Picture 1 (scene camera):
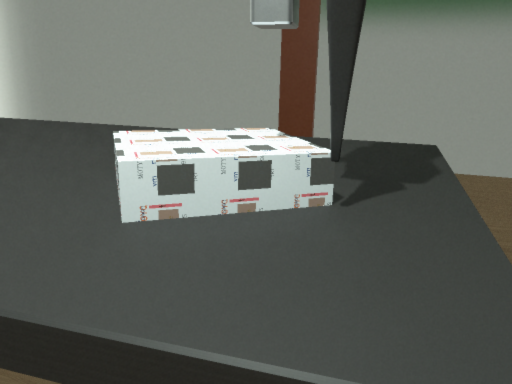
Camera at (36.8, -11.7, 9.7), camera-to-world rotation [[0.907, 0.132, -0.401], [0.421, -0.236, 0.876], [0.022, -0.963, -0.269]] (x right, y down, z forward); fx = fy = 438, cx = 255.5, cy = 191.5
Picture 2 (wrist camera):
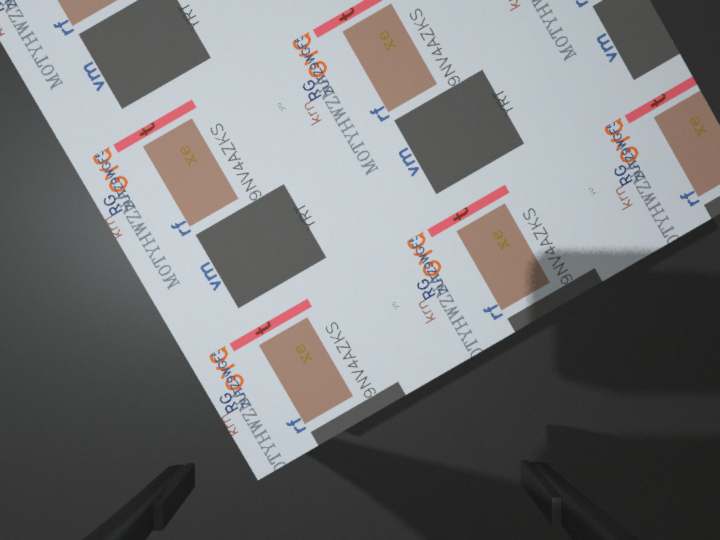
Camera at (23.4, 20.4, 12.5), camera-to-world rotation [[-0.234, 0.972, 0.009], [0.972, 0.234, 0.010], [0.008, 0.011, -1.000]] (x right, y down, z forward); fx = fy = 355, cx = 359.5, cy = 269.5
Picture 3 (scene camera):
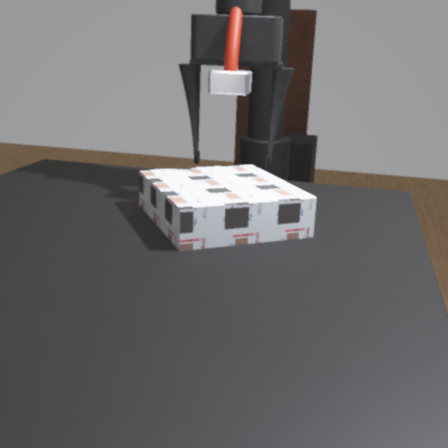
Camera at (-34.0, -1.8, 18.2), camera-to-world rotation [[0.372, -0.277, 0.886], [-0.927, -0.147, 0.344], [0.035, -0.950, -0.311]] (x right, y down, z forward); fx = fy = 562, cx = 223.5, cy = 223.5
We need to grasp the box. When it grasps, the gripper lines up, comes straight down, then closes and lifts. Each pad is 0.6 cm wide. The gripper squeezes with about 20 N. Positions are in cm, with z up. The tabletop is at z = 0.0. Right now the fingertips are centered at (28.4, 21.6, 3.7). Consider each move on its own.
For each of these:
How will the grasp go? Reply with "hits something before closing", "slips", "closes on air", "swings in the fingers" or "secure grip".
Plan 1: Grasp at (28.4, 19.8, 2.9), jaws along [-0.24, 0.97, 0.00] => slips
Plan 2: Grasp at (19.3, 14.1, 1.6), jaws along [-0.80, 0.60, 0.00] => hits something before closing
